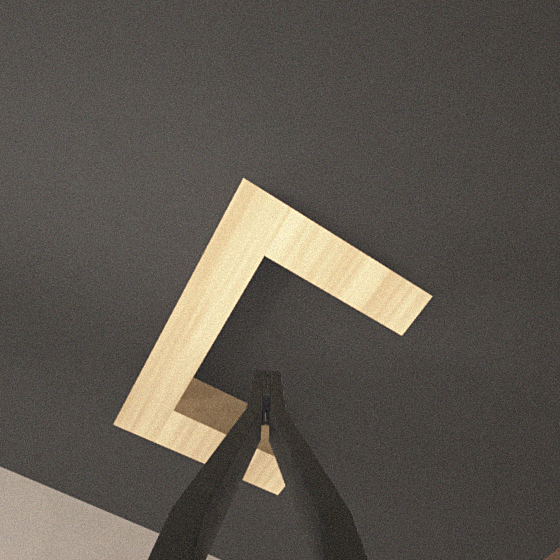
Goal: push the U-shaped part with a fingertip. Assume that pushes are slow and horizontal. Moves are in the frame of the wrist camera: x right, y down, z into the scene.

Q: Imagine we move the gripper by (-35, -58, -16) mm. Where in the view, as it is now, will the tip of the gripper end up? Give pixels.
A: (197, 283)

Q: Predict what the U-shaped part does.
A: It slides along with almost no turn.

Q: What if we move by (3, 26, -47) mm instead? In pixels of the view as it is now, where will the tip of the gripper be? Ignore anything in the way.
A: (268, 502)
